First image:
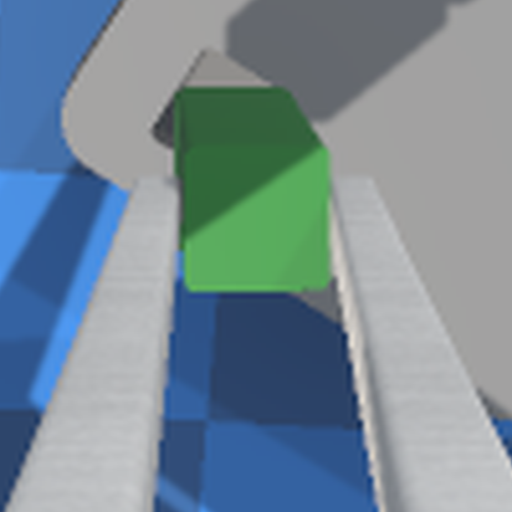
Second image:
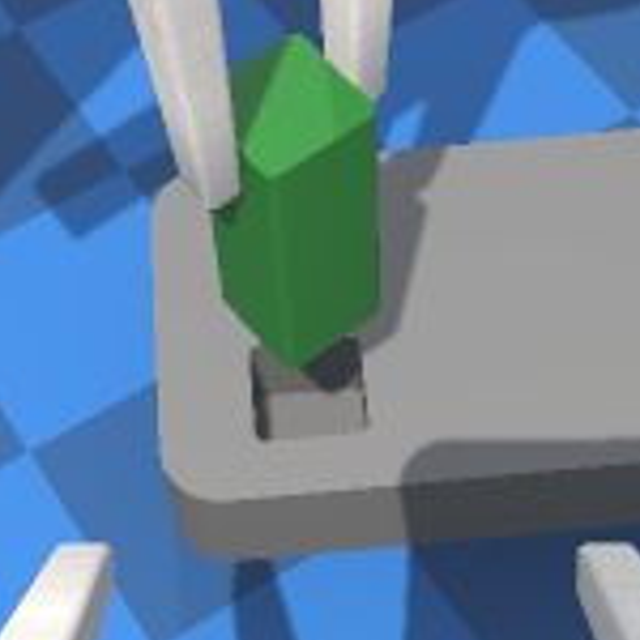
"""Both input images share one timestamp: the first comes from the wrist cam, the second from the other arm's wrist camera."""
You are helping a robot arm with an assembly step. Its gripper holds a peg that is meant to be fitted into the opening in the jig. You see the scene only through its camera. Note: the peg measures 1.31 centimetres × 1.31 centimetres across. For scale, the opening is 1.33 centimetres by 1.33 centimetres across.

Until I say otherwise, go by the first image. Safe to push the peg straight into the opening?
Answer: No. Twist the peg 33° clockwise, as seen from its rear end. Then push it straight in.
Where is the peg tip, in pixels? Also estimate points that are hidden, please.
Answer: [232, 146]
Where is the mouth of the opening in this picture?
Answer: [222, 118]
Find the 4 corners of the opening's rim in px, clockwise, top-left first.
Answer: [206, 43], [297, 101], [238, 192], [147, 135]
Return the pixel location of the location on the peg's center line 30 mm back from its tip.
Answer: [253, 207]
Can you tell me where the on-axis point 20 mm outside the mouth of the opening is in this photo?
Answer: [232, 149]
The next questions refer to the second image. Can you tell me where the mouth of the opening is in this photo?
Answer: [308, 388]
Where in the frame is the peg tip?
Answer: [301, 301]
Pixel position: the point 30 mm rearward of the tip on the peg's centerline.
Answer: [286, 131]
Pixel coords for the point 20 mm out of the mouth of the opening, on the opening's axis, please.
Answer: [299, 294]
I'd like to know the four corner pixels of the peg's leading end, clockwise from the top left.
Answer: [218, 294], [311, 233], [384, 309], [289, 373]
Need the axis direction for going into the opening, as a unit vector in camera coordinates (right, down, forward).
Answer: [0.04, 0.56, 0.83]
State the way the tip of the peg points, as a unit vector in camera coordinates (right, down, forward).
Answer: [0.04, 0.56, 0.83]
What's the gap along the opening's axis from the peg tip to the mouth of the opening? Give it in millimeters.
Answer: 18.4 mm
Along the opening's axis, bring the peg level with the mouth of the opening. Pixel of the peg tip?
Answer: [308, 387]
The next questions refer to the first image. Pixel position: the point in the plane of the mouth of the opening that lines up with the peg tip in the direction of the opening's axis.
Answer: [223, 118]
